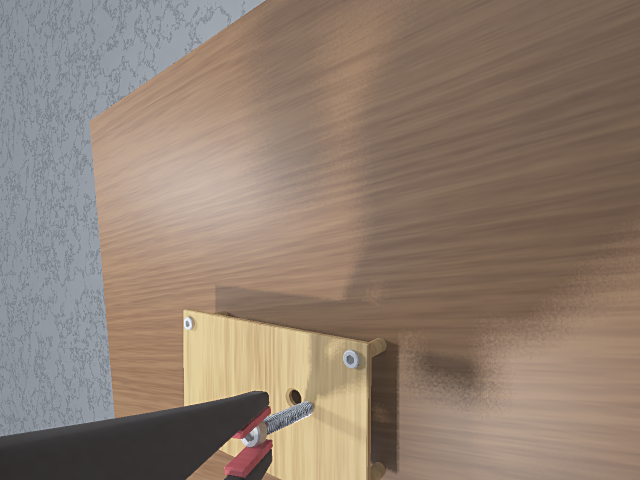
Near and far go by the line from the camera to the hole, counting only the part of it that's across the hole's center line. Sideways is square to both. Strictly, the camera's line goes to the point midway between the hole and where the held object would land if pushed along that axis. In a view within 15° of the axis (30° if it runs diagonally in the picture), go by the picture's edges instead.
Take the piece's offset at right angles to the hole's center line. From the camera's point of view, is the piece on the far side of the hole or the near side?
The near side
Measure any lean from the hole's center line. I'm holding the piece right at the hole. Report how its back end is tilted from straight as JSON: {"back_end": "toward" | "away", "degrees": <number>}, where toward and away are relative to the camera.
{"back_end": "toward", "degrees": 9}
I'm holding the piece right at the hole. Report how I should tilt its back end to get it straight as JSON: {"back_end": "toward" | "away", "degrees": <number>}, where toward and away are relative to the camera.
{"back_end": "away", "degrees": 9}
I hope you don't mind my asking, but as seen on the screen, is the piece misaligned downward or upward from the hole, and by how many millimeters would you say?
Downward, 5.2 mm
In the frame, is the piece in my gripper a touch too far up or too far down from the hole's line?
down
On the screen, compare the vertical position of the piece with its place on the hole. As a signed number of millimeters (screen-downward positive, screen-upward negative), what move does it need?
-5.2 mm
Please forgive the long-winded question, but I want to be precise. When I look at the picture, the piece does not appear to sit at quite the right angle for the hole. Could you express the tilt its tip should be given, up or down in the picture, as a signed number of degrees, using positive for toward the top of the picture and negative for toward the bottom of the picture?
+4°
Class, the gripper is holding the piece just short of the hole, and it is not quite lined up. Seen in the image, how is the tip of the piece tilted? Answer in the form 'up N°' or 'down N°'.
down 4°
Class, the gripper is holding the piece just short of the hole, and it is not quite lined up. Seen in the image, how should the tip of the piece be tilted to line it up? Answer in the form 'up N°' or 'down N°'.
up 4°
